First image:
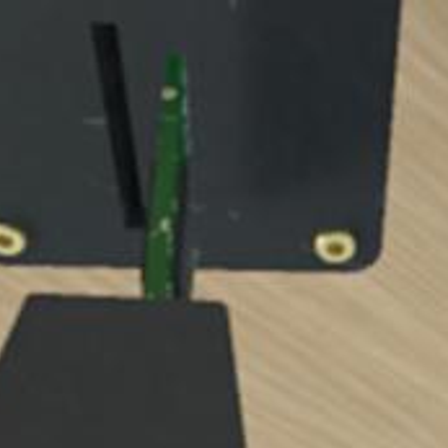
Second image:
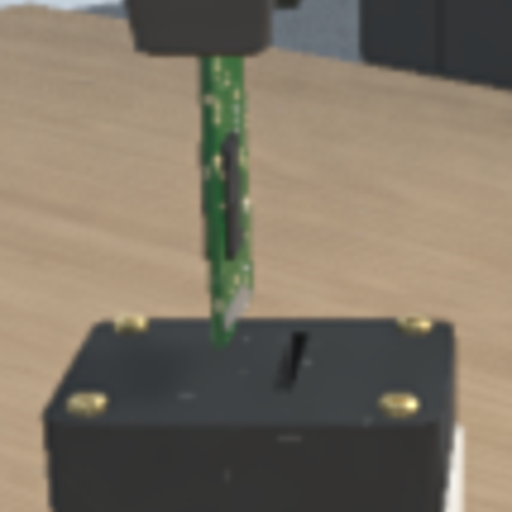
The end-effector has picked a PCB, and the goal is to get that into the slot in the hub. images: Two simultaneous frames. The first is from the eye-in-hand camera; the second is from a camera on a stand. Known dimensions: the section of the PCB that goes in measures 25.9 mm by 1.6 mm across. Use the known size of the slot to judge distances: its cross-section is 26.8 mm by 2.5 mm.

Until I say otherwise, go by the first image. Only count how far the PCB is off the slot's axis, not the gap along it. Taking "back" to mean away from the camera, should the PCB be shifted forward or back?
back
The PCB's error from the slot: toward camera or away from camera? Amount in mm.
Toward camera, 3 mm.
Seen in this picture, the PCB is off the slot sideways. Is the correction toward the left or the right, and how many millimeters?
Toward the left, 7 mm
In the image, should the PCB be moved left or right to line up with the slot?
Left
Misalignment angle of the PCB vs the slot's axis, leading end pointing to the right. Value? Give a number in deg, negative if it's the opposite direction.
0
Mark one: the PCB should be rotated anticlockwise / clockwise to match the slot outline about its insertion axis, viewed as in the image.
anticlockwise
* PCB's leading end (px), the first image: (183, 161)
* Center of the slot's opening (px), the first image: (121, 135)
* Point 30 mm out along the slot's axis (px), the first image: (93, 361)
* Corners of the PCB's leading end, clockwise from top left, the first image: (167, 52), (185, 53), (196, 253), (182, 252)
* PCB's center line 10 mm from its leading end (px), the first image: (176, 234)
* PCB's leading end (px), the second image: (233, 321)
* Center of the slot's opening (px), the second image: (291, 359)
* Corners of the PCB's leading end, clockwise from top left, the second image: (241, 294), (253, 294), (224, 349), (212, 349)
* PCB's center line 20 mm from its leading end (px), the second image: (226, 161)
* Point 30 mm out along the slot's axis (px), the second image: (282, 121)
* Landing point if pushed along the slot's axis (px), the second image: (235, 363)
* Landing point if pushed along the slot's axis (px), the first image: (186, 123)
